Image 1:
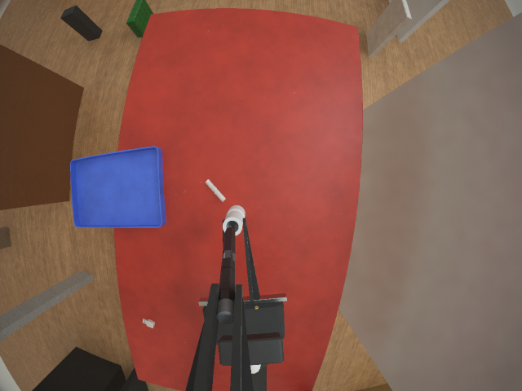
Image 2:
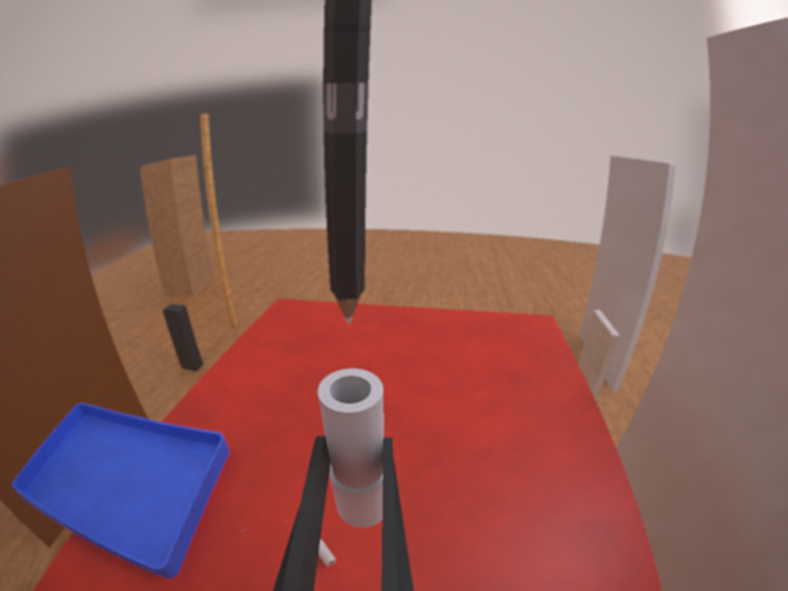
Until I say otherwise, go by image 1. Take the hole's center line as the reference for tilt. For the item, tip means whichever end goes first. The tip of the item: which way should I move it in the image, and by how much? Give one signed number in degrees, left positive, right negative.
-3°

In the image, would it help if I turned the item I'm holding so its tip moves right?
Yes

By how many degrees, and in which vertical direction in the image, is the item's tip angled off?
9° up

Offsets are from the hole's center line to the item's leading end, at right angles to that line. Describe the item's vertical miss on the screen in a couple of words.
Too far up
